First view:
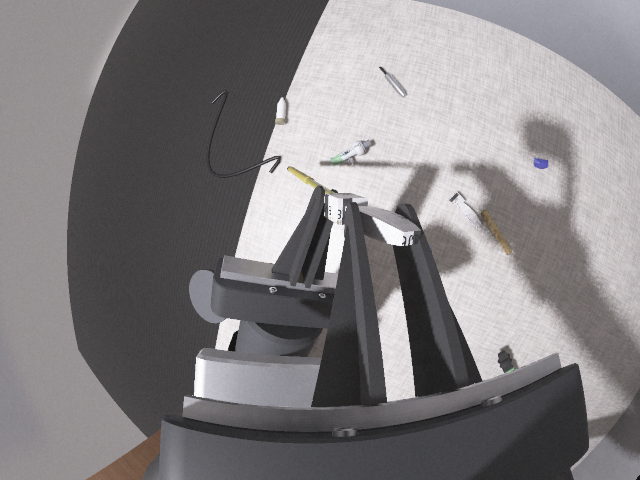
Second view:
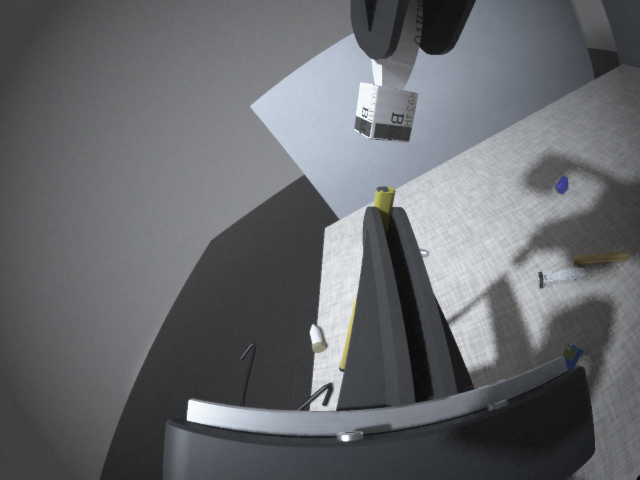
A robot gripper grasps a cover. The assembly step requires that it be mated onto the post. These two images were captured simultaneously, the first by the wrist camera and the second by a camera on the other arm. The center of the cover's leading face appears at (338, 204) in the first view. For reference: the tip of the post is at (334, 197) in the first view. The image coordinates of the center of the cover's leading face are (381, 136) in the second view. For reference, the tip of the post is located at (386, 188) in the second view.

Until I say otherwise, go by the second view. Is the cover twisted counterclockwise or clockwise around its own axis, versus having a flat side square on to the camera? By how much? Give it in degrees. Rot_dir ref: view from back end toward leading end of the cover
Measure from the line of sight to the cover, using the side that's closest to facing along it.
Counterclockwise, 30°
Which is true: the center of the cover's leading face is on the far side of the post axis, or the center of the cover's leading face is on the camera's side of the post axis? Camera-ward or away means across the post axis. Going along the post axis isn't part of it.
Camera's side
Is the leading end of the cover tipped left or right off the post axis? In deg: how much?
Left, 3°
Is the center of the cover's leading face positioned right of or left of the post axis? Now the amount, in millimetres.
Left, 4 mm
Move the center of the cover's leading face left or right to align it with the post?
Right
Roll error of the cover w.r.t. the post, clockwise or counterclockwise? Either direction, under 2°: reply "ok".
Counterclockwise
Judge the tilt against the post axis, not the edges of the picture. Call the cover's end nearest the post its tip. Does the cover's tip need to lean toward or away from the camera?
It needs to lean away from the camera.
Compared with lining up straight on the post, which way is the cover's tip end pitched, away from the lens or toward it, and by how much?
Toward the lens, 5°
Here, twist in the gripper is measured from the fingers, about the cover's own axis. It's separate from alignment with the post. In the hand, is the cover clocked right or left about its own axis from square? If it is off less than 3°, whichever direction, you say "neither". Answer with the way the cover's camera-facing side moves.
neither
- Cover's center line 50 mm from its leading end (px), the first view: (407, 236)
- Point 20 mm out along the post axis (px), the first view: (347, 206)
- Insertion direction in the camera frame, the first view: [-0.24, -0.33, 0.91]
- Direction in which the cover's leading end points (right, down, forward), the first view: [-0.33, -0.28, 0.90]
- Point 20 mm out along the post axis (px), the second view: (394, 131)
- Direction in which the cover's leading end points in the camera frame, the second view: [-0.08, 0.81, 0.58]
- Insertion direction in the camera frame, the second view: [0.00, 0.77, 0.64]
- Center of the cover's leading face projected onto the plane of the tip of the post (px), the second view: (374, 188)
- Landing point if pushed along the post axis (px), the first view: (327, 196)
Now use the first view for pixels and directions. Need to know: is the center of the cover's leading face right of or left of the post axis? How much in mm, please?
Left, 4 mm
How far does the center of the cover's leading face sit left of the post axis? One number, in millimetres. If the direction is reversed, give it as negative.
4
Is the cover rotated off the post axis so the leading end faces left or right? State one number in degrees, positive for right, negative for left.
-6
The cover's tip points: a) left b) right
a
